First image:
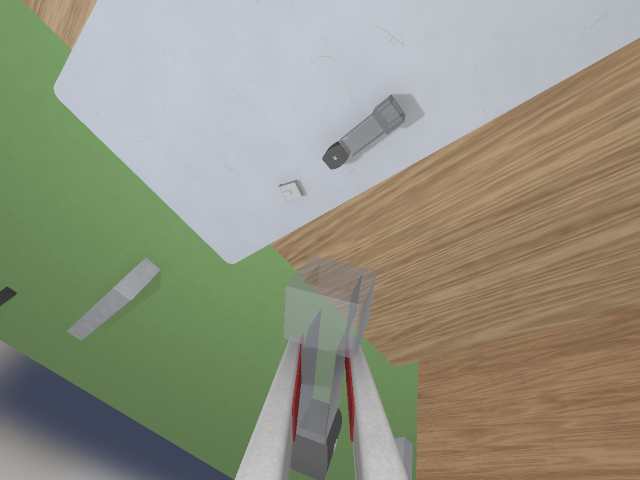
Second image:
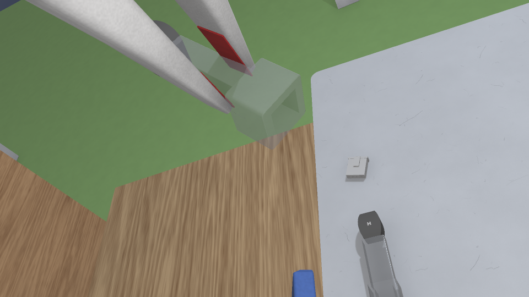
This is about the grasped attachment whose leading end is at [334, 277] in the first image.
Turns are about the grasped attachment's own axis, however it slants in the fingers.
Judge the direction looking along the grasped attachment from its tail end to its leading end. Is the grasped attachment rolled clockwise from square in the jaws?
No

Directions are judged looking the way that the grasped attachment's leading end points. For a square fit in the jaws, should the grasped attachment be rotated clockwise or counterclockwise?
Clockwise

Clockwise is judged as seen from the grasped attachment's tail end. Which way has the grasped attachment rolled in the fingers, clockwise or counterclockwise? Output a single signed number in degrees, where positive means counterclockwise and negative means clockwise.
18.1
